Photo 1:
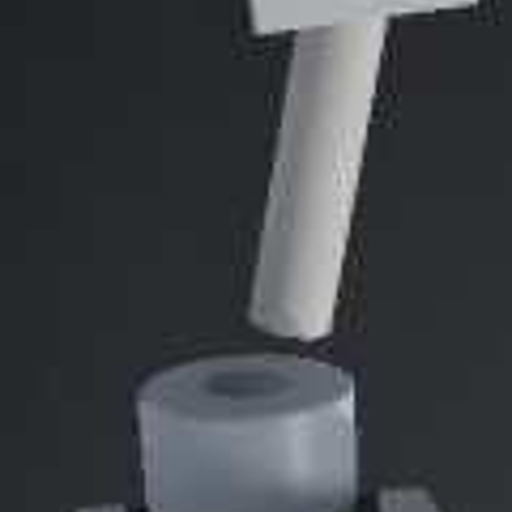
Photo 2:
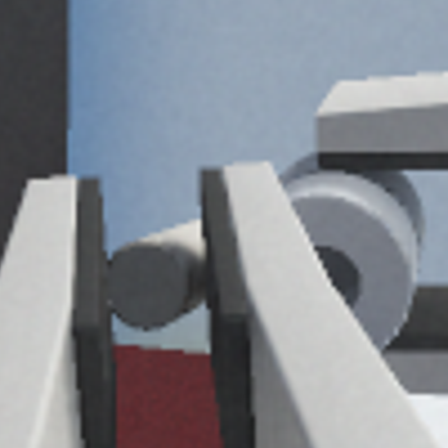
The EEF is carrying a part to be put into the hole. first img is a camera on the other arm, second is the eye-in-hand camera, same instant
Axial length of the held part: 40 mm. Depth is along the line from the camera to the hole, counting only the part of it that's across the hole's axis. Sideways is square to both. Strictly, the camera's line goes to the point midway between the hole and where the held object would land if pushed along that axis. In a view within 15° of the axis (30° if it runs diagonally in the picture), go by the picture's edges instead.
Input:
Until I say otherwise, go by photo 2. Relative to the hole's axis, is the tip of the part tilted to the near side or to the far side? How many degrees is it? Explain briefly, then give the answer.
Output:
Tip at (221, 250)
30 mm back along its center line: (167, 275)
If it were straight, that would be at (166, 345)
The difference has a component of 61.6 px to the near side
At about 10.53 px/mm, that's 61.6 / 10.53 = 5.8 mm
Its tail end leans asin(5.8 / 30) = 11° that way, so its tip points to the far side
Answer: 11° to the far side
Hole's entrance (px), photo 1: (245, 384)
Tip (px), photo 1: (288, 327)
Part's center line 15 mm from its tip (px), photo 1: (316, 169)
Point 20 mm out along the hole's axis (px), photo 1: (233, 157)
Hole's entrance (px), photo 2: (322, 283)
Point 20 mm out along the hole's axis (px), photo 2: (299, 346)
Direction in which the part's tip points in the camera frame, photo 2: [0.18, 0.01, 0.98]
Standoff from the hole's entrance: 2.2 mm
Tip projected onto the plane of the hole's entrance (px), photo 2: (224, 244)
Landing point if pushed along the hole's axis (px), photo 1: (289, 349)

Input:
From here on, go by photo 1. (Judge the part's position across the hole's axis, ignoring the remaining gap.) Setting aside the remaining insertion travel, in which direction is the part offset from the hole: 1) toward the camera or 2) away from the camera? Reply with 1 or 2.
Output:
2

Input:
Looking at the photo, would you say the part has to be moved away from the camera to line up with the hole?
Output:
No
